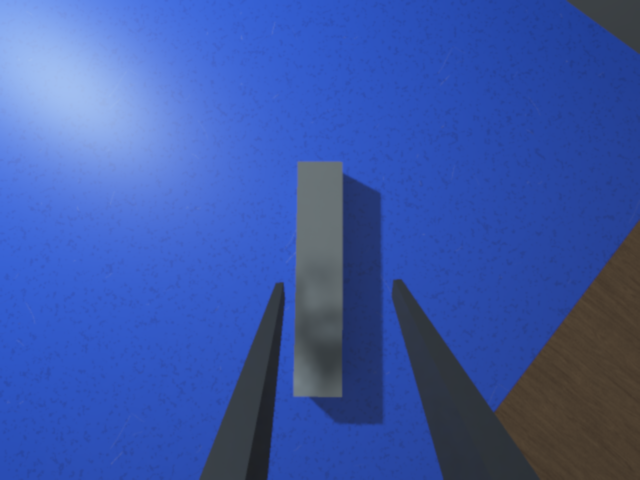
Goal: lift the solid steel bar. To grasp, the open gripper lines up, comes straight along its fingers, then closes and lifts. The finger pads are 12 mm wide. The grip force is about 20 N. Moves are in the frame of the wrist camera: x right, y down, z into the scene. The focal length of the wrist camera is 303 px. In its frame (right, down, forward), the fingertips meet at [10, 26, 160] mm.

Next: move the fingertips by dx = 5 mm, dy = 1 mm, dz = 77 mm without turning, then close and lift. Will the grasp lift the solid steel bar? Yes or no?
No

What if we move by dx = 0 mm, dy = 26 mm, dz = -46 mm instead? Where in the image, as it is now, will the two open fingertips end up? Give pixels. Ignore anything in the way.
[270, 378] and [421, 374]

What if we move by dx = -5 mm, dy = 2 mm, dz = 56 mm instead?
[286, 279] and [365, 277]

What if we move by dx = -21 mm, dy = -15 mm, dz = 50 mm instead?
[262, 256] and [344, 253]

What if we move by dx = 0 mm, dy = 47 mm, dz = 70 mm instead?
[295, 337] and [370, 335]
